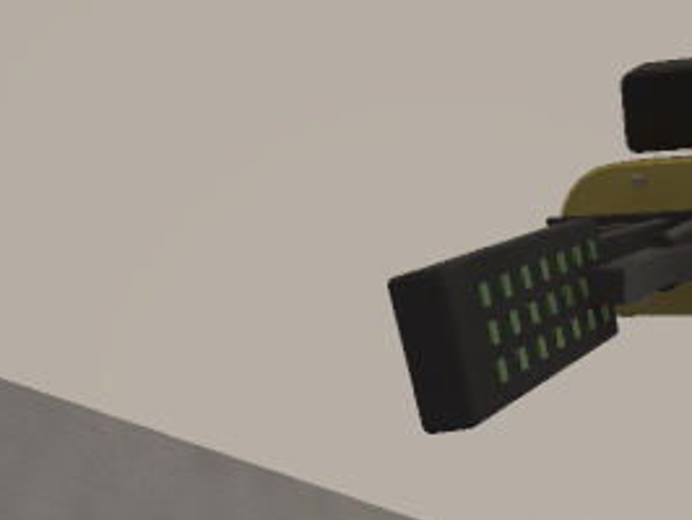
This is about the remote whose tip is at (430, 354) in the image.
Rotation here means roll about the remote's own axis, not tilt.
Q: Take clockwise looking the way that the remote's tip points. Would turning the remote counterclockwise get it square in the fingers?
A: yes
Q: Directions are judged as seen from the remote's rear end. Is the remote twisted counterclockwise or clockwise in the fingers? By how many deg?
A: clockwise, 9.3°
